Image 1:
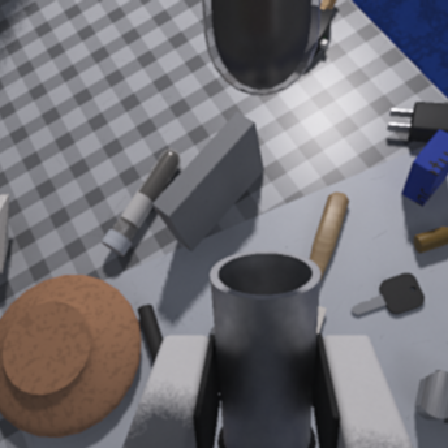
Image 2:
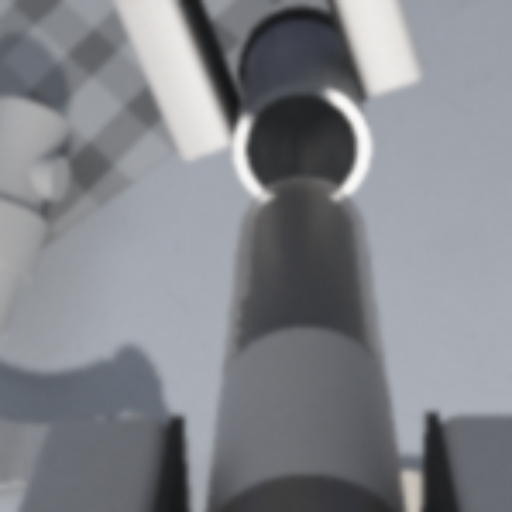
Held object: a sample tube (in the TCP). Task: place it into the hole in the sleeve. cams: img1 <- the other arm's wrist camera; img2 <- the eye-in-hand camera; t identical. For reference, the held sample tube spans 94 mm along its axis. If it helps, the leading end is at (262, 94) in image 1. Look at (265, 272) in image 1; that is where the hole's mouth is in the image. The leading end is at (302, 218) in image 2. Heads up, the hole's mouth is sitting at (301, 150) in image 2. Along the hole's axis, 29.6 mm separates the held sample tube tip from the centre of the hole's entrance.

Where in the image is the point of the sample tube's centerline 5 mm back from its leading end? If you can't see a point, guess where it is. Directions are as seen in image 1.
(261, 55)

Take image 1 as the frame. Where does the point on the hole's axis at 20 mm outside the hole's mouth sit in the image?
(263, 160)

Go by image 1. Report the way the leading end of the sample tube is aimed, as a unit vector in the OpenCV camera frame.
[0.03, 0.85, 0.52]

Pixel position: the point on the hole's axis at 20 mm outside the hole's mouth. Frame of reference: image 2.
(302, 196)

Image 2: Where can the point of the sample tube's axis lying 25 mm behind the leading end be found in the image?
(303, 303)

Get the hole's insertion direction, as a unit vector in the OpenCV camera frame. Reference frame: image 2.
[0.02, -0.48, 0.88]

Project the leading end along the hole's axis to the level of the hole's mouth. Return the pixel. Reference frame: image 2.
(301, 145)

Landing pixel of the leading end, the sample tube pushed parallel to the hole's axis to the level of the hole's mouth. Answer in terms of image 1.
(264, 273)
